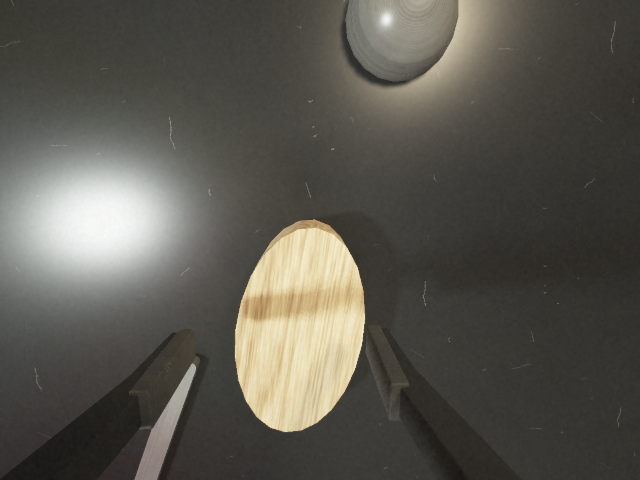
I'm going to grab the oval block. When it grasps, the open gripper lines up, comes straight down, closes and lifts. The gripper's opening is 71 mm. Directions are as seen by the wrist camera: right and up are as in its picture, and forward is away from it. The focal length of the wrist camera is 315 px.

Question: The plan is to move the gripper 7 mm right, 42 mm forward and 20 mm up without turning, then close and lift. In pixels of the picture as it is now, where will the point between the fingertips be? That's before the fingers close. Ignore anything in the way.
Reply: [302, 280]

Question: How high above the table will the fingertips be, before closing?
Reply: 14 mm

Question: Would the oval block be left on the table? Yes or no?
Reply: No

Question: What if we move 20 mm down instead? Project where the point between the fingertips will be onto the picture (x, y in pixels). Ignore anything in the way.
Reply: [281, 388]

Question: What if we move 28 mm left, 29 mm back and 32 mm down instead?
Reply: [184, 469]

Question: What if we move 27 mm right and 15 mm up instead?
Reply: [346, 305]

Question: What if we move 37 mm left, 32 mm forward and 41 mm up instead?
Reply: [218, 241]

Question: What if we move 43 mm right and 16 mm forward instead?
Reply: [376, 330]

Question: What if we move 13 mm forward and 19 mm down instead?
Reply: [285, 372]

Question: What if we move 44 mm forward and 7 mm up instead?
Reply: [291, 303]
